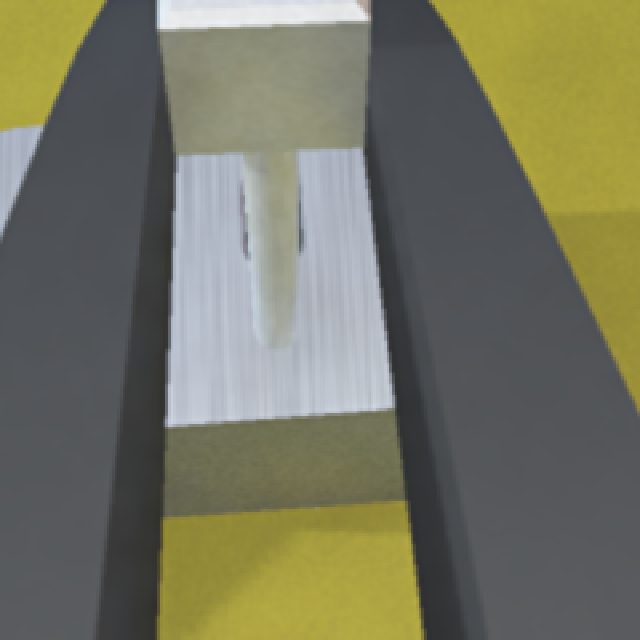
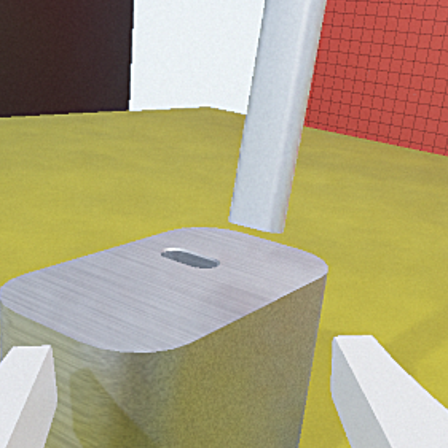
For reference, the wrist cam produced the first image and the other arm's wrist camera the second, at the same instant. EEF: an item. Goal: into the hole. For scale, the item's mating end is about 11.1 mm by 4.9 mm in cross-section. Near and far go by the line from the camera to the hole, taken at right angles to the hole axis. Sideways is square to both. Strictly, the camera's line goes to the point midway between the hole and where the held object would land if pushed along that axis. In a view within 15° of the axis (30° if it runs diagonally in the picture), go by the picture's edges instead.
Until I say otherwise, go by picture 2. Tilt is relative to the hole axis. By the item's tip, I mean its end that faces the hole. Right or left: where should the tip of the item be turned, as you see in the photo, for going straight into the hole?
right
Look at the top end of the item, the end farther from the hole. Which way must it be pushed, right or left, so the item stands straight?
Left
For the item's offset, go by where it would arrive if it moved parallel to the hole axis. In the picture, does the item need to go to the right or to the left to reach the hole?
It needs to go to the left.
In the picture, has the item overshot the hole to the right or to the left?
It has overshot to the right.
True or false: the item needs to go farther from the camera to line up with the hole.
True
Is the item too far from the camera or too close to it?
Too close to the camera, by 6.3 mm.
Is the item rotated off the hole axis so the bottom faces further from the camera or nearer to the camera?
Nearer
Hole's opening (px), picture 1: (272, 214)
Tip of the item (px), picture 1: (276, 300)
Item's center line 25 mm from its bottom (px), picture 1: (272, 213)
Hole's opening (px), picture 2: (189, 257)
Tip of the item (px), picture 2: (255, 226)
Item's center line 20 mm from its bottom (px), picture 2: (274, 116)
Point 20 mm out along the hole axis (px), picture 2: (197, 157)
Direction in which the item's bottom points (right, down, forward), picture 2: [-0.15, 0.95, 0.27]
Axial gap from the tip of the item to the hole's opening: 0.0096 m
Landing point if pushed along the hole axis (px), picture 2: (249, 274)
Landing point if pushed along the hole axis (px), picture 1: (289, 327)
